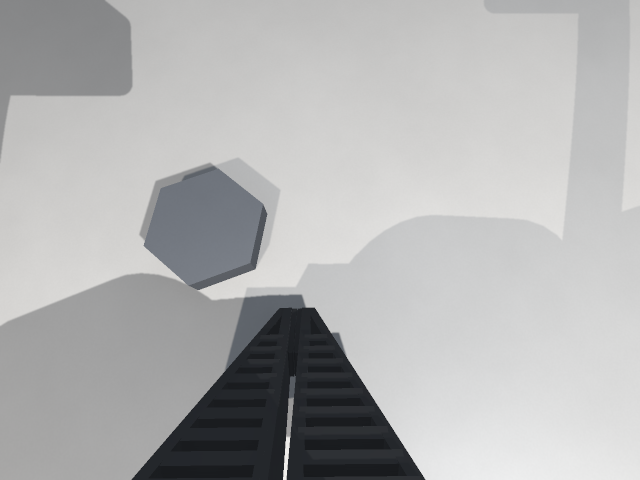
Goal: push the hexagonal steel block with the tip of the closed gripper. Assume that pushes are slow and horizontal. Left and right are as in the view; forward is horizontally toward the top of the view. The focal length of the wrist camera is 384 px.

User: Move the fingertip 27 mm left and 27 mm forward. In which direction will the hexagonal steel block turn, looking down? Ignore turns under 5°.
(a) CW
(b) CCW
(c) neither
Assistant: c

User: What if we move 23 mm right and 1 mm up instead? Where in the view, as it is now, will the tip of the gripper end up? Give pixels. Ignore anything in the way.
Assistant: (356, 319)

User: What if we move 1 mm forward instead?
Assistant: (297, 316)
